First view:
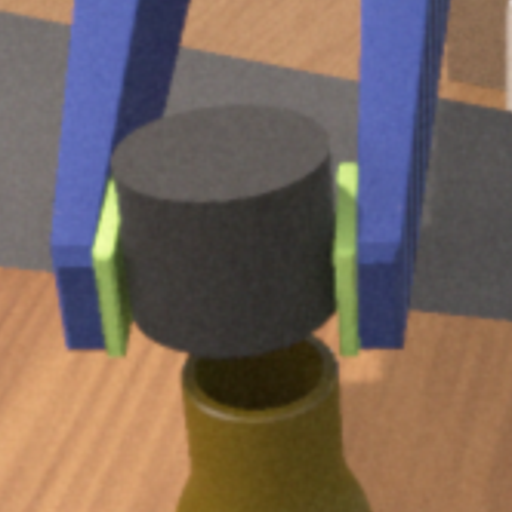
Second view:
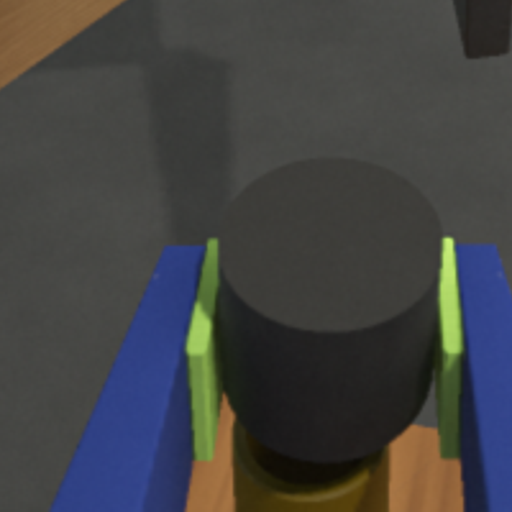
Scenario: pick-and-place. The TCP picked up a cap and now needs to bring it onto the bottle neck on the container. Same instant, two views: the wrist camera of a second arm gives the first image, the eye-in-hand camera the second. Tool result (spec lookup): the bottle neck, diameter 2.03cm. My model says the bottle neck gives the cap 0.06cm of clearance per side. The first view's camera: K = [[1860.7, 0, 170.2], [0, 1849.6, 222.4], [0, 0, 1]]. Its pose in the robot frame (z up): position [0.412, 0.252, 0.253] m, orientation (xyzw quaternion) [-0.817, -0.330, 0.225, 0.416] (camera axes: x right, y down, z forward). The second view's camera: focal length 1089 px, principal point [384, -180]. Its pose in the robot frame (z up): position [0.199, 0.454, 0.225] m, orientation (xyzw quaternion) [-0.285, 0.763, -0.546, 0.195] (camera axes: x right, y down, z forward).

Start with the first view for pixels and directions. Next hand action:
Tilt the cap's back end 6 degrees toward the camera, pivoting on its lower end. Shift the cap 2.1 mm right. Then push it straight on.
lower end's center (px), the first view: [236, 302]
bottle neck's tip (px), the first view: [259, 368]
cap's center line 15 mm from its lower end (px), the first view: [225, 196]
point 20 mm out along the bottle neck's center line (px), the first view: [248, 240]
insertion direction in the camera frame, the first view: [0.09, 0.83, 0.55]
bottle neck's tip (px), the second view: [311, 426]
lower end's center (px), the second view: [327, 363]
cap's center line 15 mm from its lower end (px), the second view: [330, 275]
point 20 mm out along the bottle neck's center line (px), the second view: [309, 301]
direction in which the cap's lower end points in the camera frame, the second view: [-0.04, 0.91, 0.42]
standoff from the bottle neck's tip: 10.5 mm
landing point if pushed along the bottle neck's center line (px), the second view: [328, 427]
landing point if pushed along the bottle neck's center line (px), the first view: [242, 368]

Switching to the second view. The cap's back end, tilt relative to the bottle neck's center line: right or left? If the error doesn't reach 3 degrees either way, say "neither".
neither
